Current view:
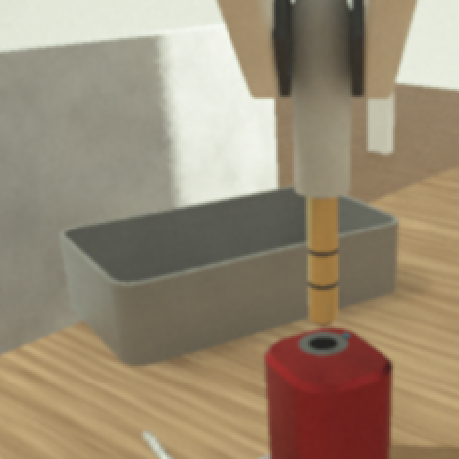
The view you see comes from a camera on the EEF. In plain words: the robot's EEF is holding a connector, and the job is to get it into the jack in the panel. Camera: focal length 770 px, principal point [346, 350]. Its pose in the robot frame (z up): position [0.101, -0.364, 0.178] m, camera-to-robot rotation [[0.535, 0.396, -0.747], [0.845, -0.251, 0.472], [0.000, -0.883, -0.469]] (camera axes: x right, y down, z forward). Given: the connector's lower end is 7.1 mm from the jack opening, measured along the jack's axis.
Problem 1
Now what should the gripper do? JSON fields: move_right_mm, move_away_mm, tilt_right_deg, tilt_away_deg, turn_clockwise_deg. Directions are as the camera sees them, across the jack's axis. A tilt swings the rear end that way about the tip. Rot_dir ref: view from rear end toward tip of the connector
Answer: {"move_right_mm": -0.1, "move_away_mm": 2.9, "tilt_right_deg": 0, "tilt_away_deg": 2, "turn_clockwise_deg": 0}

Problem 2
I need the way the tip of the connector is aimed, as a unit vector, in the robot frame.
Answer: [-0.03, 0.01, -1.00]

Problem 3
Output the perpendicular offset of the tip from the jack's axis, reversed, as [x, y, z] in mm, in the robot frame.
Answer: [-2.6, 1.4, 0.0]

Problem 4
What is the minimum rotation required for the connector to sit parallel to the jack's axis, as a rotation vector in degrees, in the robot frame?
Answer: [-1, -2, 0]

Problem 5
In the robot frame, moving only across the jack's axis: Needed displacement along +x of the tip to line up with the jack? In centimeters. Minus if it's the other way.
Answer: -0.26

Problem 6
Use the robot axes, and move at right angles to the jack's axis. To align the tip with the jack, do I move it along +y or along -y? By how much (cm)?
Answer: +y, 0.14 cm

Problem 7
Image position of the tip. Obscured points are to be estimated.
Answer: [323, 320]

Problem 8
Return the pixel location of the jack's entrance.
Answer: [323, 343]

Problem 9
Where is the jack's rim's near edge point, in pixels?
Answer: [323, 350]

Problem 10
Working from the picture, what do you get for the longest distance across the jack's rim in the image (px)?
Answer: 29 px

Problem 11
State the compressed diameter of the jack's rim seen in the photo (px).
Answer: 13 px

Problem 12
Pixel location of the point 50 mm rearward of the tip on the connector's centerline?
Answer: [321, 86]

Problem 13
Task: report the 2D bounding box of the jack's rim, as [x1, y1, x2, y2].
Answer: [308, 336, 337, 350]

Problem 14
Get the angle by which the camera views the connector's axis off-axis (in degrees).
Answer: 62 degrees

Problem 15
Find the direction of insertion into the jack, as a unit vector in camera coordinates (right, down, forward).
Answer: [0.00, 0.88, 0.47]

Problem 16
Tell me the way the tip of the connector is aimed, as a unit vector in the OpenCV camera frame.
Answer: [-0.01, 0.87, 0.50]

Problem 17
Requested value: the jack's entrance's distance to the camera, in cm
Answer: 17.6 cm

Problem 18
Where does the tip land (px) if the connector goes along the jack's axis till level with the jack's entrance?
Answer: [323, 349]

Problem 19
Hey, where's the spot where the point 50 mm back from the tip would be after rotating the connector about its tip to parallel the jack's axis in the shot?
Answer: [319, 84]
